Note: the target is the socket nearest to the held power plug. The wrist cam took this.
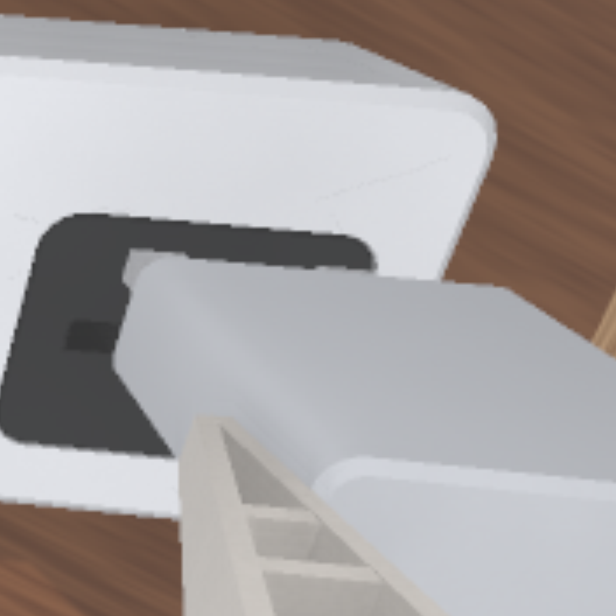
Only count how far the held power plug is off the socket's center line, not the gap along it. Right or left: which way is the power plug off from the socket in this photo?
It's off to the right.
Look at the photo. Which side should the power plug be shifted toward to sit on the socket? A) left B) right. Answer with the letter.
A
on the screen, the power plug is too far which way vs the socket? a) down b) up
b
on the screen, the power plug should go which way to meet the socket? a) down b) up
a
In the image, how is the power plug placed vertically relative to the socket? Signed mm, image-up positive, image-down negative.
+15 mm
